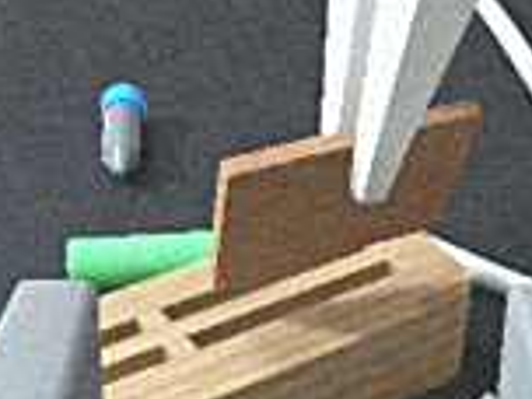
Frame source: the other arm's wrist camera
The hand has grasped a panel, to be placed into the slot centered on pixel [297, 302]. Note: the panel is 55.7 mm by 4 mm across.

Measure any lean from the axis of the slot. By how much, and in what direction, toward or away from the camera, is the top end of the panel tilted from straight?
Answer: 25° toward the camera
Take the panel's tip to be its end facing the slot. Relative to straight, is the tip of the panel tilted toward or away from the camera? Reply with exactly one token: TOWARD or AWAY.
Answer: AWAY
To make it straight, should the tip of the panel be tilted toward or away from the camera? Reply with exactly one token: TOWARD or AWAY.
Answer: TOWARD
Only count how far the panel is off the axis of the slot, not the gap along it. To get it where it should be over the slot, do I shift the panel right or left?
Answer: left
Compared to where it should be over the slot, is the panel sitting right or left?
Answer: right
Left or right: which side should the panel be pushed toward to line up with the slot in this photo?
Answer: left
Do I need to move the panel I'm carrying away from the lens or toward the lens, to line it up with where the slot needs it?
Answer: I need to move it toward the lens.
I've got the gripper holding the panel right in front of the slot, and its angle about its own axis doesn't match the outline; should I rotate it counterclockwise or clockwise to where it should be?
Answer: Rotate it 13° counterclockwise.
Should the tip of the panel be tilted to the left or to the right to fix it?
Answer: The tip should be tilted to the right.
